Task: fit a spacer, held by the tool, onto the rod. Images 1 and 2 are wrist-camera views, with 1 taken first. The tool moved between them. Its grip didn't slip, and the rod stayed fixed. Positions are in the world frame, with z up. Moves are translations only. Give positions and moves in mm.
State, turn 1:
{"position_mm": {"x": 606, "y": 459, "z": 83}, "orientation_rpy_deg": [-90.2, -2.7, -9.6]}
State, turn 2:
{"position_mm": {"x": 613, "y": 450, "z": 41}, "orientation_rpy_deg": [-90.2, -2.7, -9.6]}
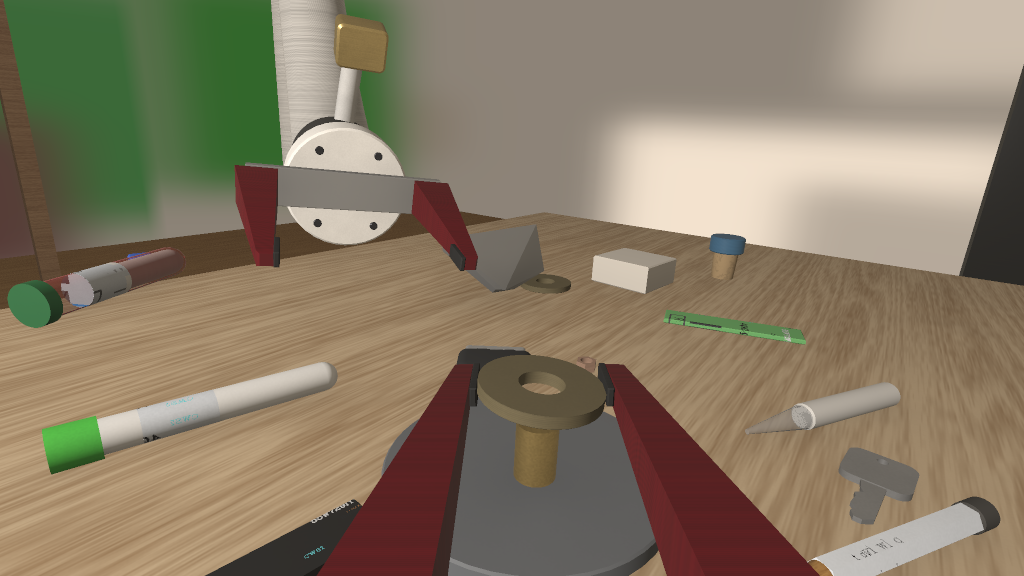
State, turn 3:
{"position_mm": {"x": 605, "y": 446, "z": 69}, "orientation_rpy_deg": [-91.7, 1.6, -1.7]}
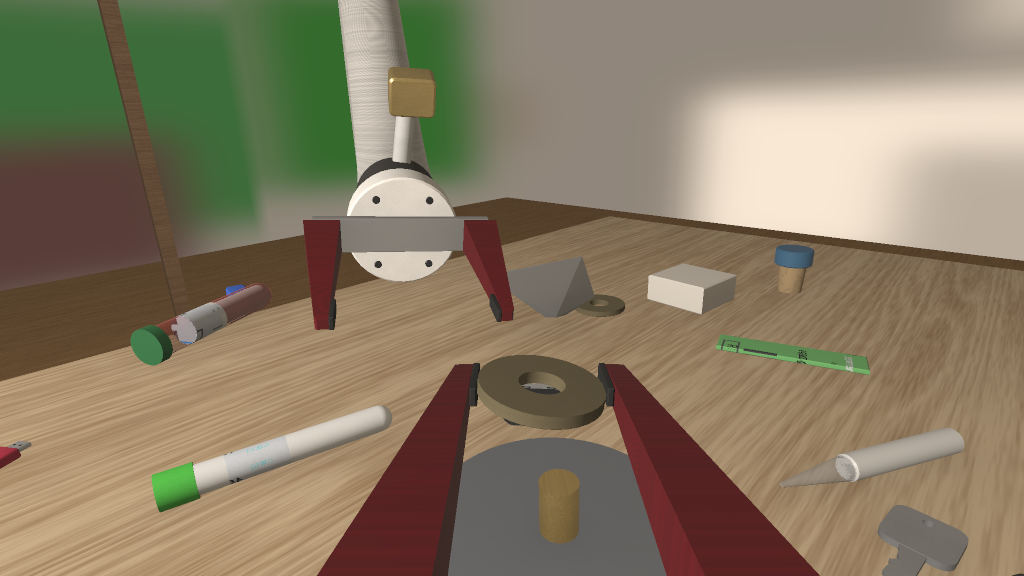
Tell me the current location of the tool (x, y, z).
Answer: {"x": 605, "y": 446, "z": 69}

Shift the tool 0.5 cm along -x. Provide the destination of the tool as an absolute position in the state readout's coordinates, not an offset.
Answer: {"x": 600, "y": 446, "z": 69}
